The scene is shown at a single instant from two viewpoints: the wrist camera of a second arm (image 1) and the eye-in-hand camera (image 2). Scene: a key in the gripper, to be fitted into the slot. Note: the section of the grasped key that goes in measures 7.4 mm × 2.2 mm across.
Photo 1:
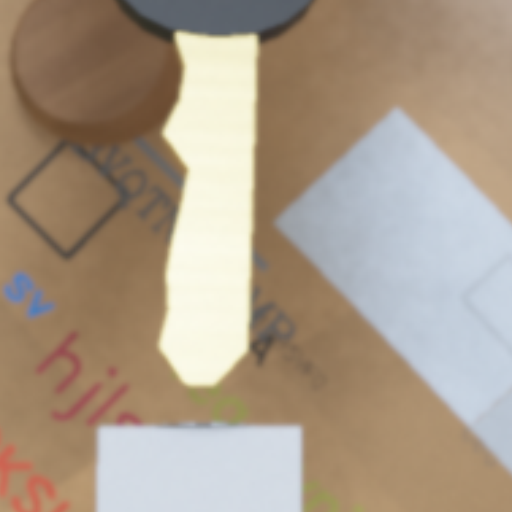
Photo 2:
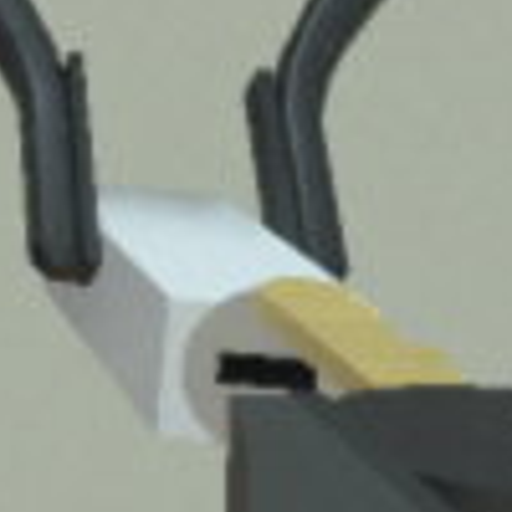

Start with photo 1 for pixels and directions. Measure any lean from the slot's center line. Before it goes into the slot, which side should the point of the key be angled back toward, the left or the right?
It should be angled back toward the right.
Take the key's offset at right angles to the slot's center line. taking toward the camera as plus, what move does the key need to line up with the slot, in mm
-7.2 mm
